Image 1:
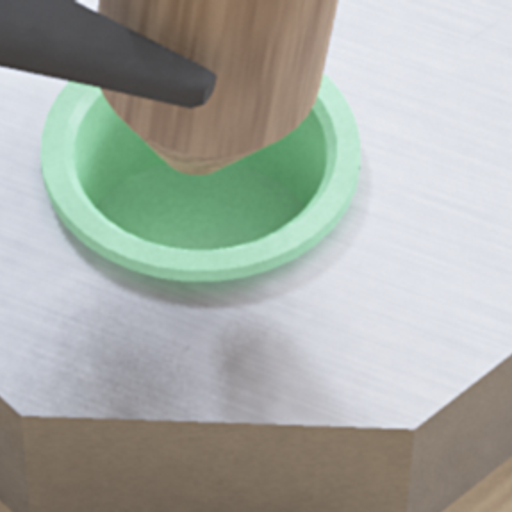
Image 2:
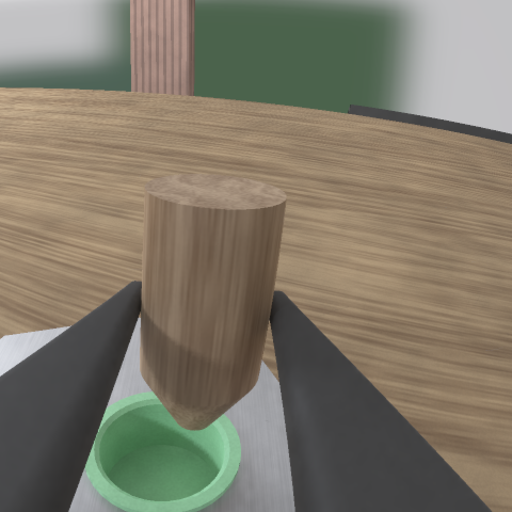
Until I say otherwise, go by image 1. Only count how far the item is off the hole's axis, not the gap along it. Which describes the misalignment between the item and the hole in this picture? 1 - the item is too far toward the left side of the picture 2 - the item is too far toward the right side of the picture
1

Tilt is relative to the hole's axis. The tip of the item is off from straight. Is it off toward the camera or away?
away

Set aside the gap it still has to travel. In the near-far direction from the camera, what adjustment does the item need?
Move it farther from the camera.

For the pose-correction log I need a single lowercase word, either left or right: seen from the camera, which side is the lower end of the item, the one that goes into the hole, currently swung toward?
left
